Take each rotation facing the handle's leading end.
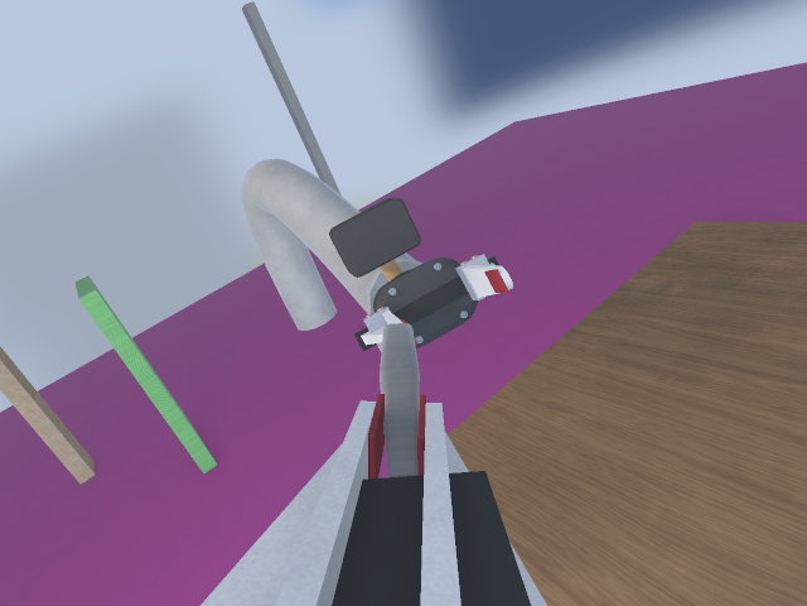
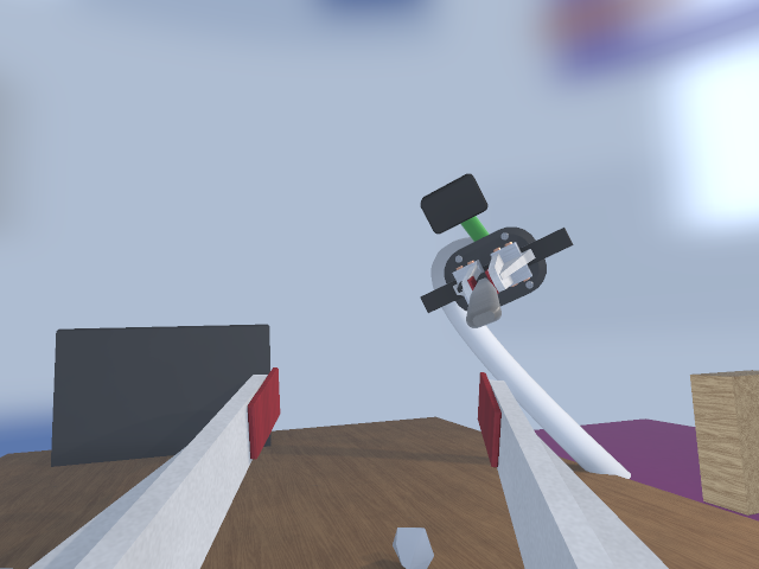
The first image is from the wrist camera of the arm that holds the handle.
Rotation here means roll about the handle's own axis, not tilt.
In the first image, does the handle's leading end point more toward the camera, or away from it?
Away
